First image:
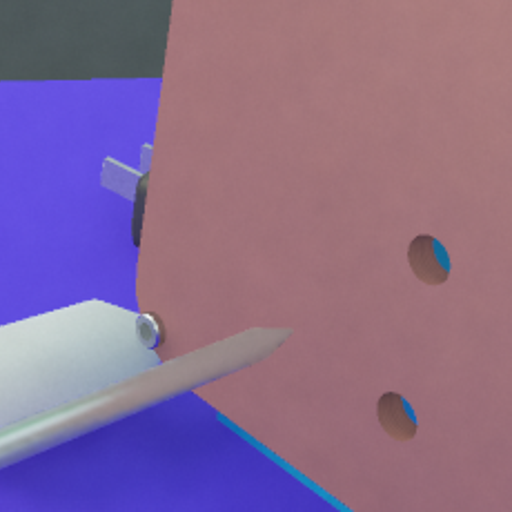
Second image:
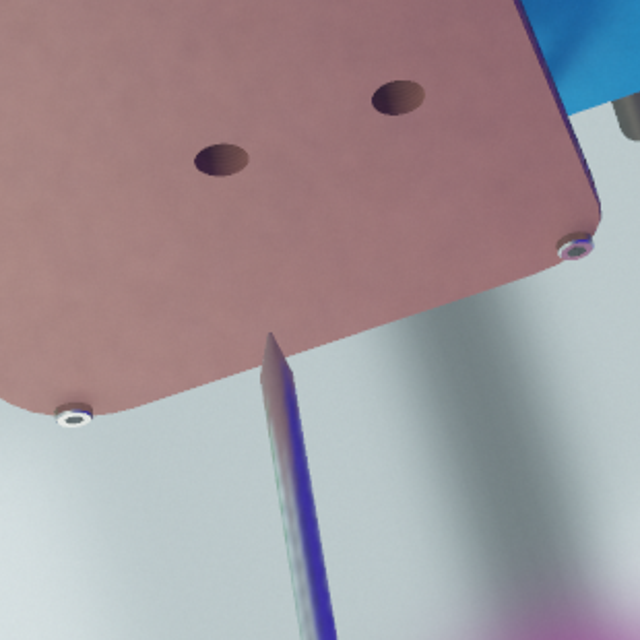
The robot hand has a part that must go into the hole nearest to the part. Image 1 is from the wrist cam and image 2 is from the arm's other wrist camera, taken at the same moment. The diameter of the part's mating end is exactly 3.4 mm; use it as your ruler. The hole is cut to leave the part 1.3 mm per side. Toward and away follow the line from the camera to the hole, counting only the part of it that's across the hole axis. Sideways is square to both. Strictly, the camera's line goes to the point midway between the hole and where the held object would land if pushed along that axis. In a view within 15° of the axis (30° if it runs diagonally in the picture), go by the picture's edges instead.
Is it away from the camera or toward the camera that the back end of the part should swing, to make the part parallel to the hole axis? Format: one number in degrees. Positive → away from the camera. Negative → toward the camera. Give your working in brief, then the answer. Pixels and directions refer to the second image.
Tip at (269, 333)
30 mm back along its center line: (314, 610)
If it were straight, that would be at (314, 610)
The difference has a component of 0.0 px toward the camera
At about 3.06 px/mm, that's 0.0 / 3.06 = 0.0 mm
Its back end leans asin(0.0 / 30) = 0° that way
Answer: 0

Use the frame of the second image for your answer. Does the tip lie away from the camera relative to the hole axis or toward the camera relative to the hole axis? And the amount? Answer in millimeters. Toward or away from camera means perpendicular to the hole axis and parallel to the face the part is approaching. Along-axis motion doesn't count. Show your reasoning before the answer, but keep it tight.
The second image: tip at (269, 333), hole at (221, 160)
The first image: tip at (291, 330), hole at (428, 260)
Let g be the gap along the axis, d the offset away from the second image's camera, and s the offset to the right in the second image
s ≈ 2.1 mm
In the second image it looks 18.0 mm out along the axis: 0.8 g + 0.6 d - 0.01 s = 18.0
In the first image it looks 1.6 mm across the axis (down is positive): -0.9 d + 0.43 s = 1.6
Solving: g = 23.1 mm, d = -0.8 mm
Answer: Toward, 0.8 mm
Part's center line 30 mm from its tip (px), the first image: (70, 419)
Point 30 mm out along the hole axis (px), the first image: (249, 329)
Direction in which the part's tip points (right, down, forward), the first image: [0.76, -0.10, 0.64]
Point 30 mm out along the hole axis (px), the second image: (258, 399)
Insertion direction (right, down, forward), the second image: [-0.24, -0.88, 0.41]
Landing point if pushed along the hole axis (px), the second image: (240, 154)
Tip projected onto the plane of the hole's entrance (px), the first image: (424, 277)

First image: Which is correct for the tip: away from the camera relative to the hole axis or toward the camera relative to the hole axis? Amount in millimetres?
Away, 1.6 mm

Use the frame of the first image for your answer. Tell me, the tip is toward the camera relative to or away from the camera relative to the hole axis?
Away
